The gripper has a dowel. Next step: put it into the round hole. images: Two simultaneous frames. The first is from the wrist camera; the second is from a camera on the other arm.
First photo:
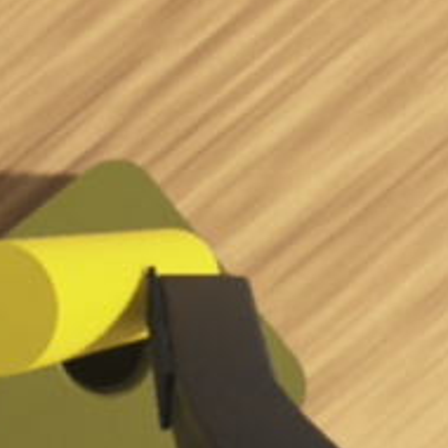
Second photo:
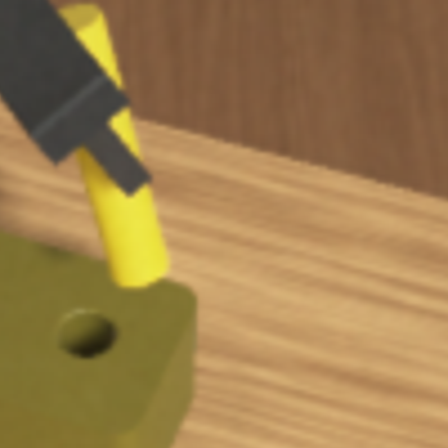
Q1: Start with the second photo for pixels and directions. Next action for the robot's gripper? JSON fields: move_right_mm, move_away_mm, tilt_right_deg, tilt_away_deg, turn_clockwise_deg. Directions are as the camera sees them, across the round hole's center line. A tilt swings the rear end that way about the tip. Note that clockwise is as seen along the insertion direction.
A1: {"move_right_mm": -8.7, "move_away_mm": 1.6, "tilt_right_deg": 12, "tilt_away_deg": -17, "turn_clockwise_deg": 0}
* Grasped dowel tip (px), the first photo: (170, 278)
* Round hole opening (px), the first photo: (104, 348)
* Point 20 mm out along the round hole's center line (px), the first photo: (112, 356)
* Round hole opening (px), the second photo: (86, 333)
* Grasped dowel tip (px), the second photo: (140, 269)
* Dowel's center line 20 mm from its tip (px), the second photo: (108, 155)
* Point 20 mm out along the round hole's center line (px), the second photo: (82, 250)
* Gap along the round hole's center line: 17 mm
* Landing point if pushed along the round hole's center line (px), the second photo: (141, 338)
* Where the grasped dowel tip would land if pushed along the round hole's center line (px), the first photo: (157, 279)
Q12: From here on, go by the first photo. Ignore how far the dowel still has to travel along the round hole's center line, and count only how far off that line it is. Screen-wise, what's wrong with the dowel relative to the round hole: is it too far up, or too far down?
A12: It's too far up on the screen.
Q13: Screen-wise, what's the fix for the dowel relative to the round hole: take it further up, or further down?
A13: Take it further down on the screen.
